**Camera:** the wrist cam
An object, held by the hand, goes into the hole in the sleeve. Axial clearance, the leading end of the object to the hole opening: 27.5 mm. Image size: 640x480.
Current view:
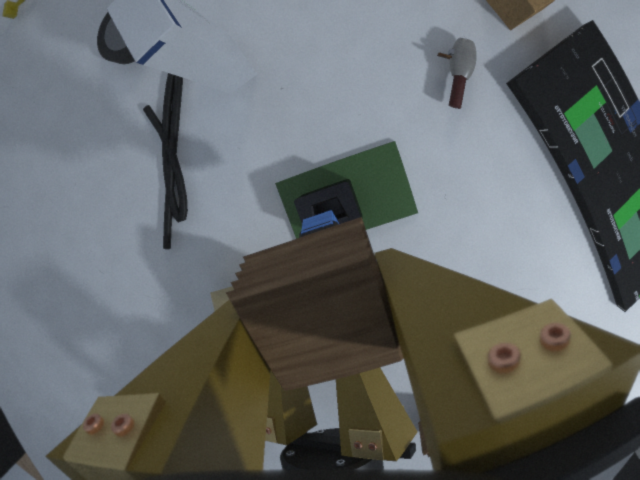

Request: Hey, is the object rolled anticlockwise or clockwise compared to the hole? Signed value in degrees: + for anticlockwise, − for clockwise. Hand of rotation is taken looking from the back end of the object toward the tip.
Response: -1
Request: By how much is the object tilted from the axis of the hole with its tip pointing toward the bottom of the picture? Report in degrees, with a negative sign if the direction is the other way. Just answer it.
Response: -7
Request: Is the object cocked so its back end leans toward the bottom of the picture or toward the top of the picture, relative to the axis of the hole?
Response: Down
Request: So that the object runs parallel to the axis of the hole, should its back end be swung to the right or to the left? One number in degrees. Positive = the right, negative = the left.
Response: -7
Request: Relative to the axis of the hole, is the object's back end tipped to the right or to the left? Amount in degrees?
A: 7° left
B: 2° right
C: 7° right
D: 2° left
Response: C
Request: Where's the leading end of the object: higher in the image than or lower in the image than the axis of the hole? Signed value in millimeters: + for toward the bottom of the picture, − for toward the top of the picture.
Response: 0.0
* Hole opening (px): [327, 212]
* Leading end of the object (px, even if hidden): [321, 223]
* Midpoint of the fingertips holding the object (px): [321, 285]
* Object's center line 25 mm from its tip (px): [321, 244]
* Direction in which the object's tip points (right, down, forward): [0.00, -0.38, 0.93]
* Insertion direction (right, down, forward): [0.12, -0.25, 0.96]
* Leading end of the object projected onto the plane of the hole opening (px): [327, 212]
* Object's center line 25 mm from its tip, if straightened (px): [312, 236]
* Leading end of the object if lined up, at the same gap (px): [321, 223]
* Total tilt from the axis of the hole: 10°
